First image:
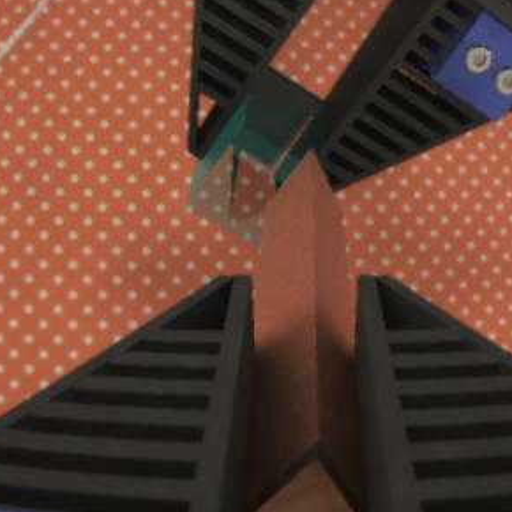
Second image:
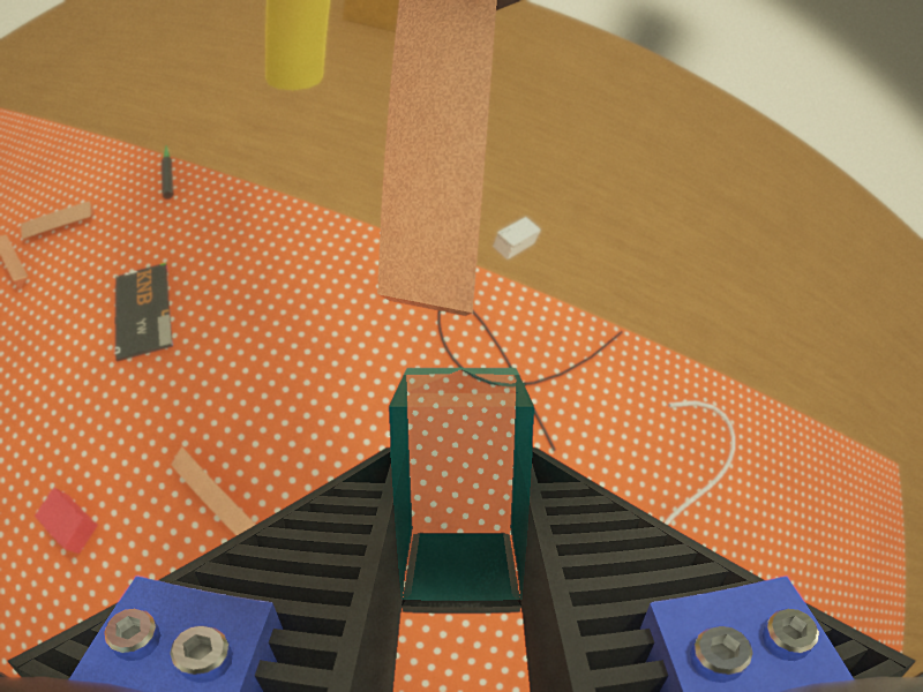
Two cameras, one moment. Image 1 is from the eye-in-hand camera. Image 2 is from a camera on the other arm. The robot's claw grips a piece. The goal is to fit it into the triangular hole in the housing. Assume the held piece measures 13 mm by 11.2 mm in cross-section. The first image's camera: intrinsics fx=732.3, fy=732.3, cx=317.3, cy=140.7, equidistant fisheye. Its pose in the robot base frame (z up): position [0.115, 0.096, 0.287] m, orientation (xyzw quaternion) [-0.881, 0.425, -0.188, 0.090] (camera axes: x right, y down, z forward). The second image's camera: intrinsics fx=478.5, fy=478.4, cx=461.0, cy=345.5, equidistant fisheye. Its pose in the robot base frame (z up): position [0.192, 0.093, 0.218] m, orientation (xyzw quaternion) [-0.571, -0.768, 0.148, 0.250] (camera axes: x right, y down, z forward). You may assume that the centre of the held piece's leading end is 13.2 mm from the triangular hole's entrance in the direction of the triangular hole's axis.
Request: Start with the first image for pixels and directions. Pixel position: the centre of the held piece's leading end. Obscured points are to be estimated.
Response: [306, 187]
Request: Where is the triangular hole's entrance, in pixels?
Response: [255, 193]
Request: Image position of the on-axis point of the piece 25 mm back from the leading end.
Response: [306, 265]
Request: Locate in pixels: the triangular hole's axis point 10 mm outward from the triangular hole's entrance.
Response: [252, 222]
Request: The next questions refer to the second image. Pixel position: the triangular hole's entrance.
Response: [461, 384]
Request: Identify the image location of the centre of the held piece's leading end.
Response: [440, 304]
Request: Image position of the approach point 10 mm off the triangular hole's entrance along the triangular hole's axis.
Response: [461, 317]
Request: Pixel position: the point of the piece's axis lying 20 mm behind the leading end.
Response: [452, 131]
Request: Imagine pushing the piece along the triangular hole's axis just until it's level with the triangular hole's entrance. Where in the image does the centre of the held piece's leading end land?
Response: [441, 412]
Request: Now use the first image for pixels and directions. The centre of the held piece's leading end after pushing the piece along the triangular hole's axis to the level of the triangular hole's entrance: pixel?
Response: [305, 149]
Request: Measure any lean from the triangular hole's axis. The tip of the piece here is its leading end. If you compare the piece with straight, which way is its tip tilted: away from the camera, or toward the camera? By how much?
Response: Away from the camera, 7 degrees
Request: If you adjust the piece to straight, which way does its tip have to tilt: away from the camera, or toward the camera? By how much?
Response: Toward the camera, 7 degrees
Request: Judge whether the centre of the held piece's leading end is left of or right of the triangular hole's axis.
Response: right
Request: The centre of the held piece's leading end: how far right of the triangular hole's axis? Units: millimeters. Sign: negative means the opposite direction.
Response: 9.0
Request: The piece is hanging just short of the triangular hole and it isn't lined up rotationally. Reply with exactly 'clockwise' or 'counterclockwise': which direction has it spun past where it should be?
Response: clockwise
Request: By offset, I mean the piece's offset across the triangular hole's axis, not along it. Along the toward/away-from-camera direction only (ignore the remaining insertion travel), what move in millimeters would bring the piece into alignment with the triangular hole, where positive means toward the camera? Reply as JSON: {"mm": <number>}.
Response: {"mm": -9.8}
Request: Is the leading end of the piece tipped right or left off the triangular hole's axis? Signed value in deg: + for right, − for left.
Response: 1
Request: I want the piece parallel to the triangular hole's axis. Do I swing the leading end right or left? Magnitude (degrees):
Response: 1° left
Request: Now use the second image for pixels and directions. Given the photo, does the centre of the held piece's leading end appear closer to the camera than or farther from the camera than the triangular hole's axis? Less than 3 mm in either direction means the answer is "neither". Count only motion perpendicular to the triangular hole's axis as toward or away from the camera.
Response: closer
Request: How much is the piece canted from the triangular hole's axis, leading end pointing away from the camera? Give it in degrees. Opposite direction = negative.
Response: 5
